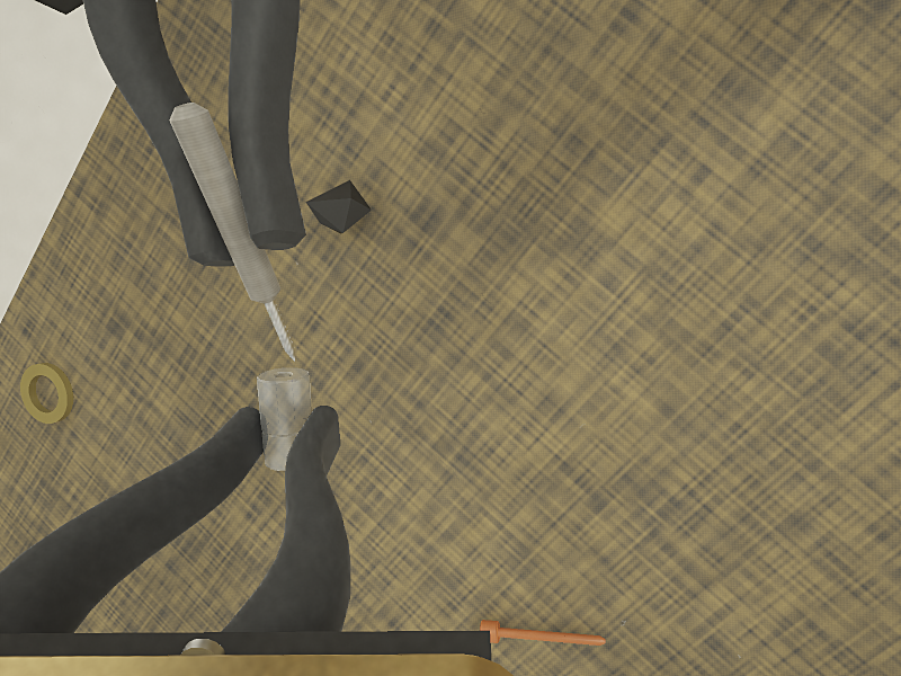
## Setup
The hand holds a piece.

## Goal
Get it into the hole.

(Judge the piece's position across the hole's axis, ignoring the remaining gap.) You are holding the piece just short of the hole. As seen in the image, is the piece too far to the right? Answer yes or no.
Yes
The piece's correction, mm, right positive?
-3 mm
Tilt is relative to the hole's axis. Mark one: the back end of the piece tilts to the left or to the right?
left
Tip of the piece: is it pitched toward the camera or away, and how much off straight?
Away, 18.9°
